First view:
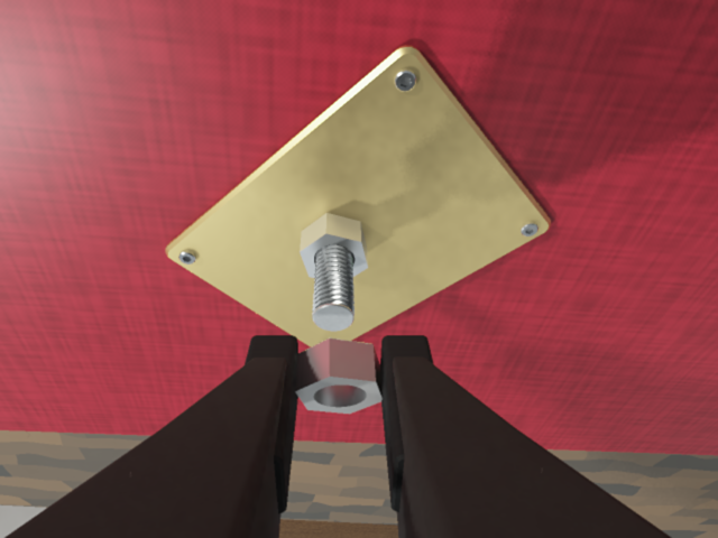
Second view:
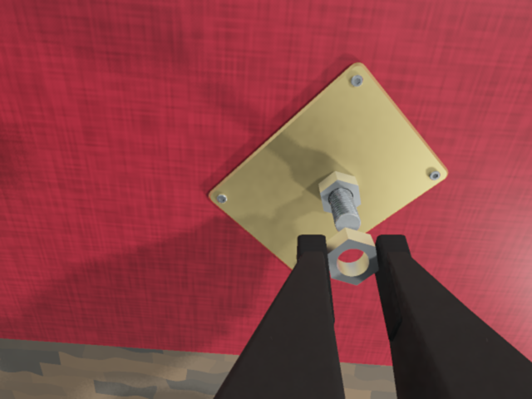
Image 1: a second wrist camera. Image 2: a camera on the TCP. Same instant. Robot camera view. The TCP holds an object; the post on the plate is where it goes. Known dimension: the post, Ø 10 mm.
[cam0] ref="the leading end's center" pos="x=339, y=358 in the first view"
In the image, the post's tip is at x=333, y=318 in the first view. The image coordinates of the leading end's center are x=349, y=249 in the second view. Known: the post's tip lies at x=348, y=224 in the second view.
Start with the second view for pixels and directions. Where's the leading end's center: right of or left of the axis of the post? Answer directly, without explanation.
left
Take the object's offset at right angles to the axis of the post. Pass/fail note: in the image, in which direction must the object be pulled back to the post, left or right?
Right
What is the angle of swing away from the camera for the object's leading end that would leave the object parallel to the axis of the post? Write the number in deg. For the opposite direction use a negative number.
-7
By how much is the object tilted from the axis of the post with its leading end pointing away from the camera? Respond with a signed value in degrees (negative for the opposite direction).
+7
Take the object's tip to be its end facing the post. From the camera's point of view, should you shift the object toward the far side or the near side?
The near side
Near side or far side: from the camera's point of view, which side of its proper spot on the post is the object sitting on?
Far side
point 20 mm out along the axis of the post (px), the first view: x=332, y=394
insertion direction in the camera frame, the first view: [-0.02, -0.70, 0.71]
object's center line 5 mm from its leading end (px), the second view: x=351, y=257
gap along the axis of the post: 12.7 mm
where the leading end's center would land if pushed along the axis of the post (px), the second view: x=343, y=229
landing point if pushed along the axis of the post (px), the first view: x=339, y=312
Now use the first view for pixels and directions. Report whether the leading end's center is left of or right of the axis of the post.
right
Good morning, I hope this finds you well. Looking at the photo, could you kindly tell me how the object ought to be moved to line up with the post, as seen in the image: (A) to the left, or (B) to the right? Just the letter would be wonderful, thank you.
A
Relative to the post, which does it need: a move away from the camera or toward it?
away
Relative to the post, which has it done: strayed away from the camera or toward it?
toward
